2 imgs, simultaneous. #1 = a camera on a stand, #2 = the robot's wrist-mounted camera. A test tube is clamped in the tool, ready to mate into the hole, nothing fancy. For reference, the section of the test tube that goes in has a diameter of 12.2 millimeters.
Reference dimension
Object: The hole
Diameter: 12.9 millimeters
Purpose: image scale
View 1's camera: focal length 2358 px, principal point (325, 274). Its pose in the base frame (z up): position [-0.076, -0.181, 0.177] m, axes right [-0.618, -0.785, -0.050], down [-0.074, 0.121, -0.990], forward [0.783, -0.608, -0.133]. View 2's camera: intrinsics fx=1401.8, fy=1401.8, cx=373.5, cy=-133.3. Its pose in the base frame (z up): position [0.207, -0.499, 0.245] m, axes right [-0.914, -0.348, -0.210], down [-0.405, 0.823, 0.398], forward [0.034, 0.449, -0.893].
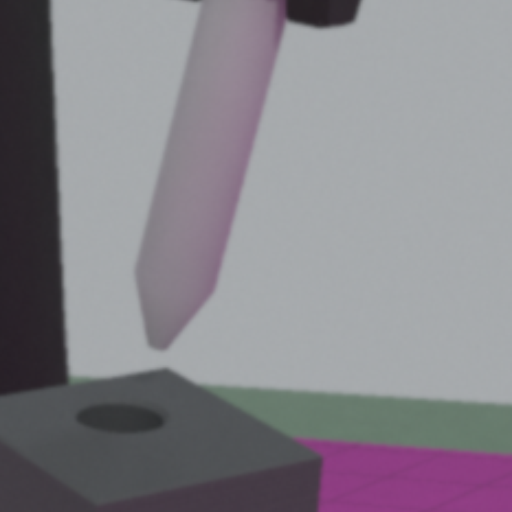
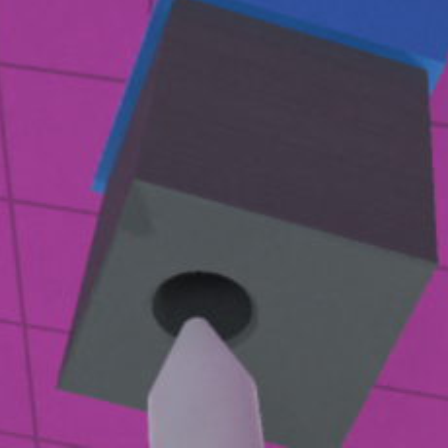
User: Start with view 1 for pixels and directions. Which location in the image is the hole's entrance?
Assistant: (120, 414)
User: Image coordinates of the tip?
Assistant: (157, 345)
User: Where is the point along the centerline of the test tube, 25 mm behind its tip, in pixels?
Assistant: (197, 192)
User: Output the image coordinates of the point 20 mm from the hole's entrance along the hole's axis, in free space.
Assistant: (129, 285)
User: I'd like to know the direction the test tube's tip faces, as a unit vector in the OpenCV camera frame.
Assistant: [-0.25, 0.90, 0.36]
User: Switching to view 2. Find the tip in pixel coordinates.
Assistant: (195, 327)
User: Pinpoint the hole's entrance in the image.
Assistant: (201, 313)
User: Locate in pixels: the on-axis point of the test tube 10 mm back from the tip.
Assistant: (201, 392)
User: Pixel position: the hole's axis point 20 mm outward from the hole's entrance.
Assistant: (182, 445)
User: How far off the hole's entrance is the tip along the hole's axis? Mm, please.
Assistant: 9.0 mm
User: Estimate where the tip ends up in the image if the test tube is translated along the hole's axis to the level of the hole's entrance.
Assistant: (204, 271)
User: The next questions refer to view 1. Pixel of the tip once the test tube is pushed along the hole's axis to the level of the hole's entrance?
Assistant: (153, 402)
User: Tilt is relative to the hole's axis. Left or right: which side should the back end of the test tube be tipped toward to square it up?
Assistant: Left
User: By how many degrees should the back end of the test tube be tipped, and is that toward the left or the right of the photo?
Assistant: 9.4°, toward the left.
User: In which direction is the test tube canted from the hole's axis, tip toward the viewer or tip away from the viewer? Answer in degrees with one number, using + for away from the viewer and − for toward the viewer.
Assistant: 4.7
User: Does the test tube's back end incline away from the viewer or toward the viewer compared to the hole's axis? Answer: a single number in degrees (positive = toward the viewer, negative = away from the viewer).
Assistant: 4.7
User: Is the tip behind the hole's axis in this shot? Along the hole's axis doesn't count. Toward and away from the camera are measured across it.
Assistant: Yes
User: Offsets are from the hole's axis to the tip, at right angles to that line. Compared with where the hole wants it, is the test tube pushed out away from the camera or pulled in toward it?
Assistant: Pushed out
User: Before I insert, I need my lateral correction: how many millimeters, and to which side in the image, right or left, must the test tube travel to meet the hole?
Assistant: 4.7 mm, left
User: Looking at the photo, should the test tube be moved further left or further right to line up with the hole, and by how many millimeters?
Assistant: Further left, 4.7 mm
